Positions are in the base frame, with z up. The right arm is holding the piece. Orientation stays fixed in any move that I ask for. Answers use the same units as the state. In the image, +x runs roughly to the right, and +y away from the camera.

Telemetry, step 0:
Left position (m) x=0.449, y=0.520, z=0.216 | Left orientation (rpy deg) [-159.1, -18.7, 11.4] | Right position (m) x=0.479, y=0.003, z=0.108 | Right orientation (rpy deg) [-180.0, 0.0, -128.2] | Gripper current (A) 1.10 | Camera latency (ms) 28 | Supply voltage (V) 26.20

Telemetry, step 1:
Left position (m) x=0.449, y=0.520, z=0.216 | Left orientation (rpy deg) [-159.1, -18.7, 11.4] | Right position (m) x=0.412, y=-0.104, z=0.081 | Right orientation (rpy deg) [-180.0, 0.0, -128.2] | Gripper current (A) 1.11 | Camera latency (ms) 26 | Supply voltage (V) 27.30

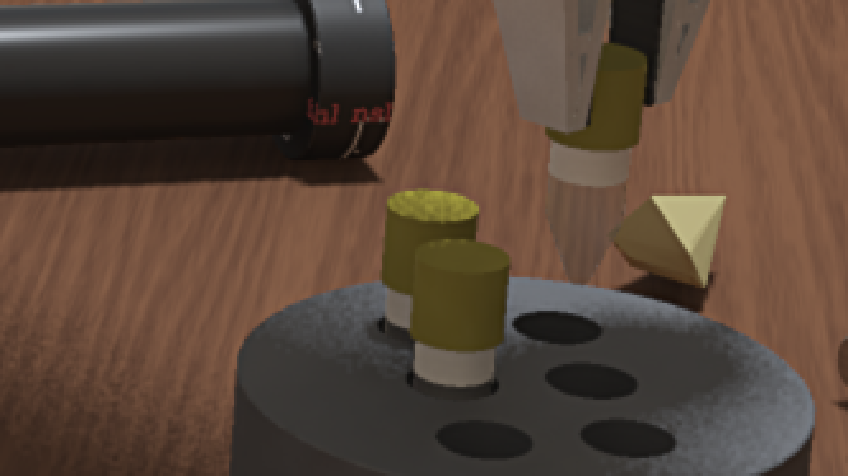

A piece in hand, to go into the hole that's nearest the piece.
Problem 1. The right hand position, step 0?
x=0.479, y=0.003, z=0.108

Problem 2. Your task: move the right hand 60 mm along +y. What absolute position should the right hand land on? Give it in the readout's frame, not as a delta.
x=0.412, y=-0.044, z=0.081

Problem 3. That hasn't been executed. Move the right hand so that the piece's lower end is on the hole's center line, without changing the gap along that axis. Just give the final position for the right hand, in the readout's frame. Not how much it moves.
x=0.416, y=-0.106, z=0.081
